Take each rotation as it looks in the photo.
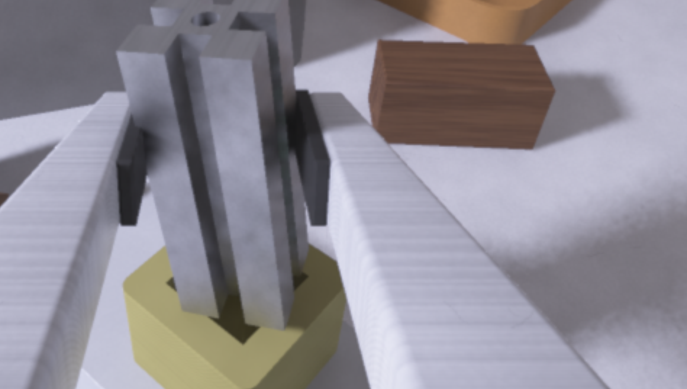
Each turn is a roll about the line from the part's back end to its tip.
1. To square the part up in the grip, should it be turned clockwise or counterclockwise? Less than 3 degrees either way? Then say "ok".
Counterclockwise
